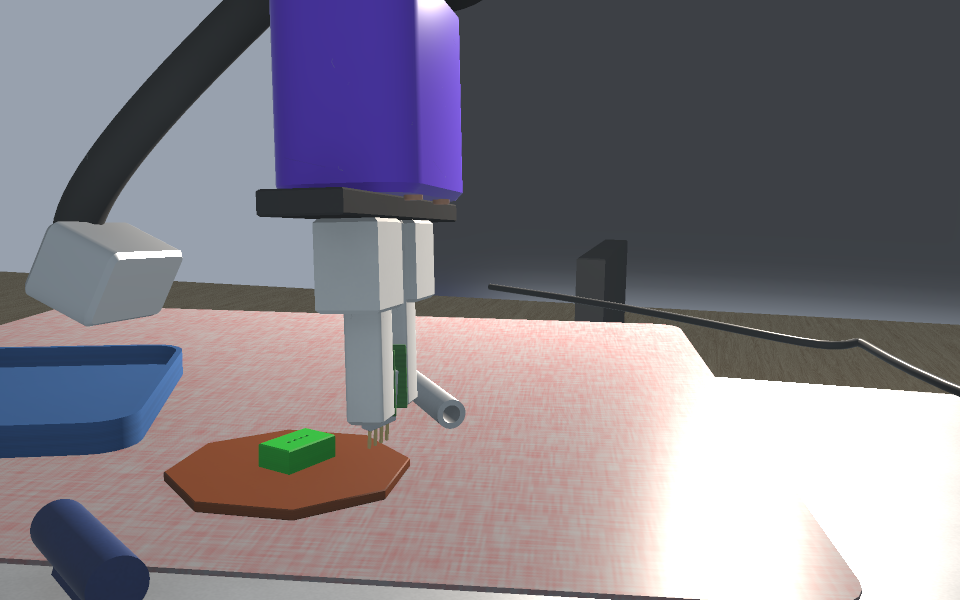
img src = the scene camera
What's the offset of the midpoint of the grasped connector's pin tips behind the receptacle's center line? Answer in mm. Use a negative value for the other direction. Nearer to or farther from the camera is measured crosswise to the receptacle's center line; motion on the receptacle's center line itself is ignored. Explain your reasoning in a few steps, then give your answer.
Leading end at (378,444), receptacle at (297,438)
Gap along the axis ≈ 1.3 mm
Pushed straight in, it lands at (378,448)
Its miss has a component of 11.9 px toward the viewer
Scale that way ≈ 1.04 px/mm
Offset = 11.9 / 1.04 = 11.4 mm
So: -11.4

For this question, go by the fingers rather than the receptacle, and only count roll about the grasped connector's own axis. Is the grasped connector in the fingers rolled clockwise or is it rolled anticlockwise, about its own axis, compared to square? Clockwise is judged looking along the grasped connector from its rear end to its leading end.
Clockwise

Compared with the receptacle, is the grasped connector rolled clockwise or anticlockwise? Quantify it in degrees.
Clockwise, 3°

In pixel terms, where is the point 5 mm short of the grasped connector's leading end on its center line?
(378,428)

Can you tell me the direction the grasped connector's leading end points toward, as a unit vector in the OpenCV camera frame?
[-0.07, 0.96, 0.28]

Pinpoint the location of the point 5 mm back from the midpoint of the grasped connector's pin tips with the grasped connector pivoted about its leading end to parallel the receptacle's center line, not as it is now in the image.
(378,427)

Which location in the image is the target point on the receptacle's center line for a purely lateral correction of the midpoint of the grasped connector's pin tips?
(297,434)

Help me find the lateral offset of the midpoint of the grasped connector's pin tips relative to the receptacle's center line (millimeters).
26.3 mm
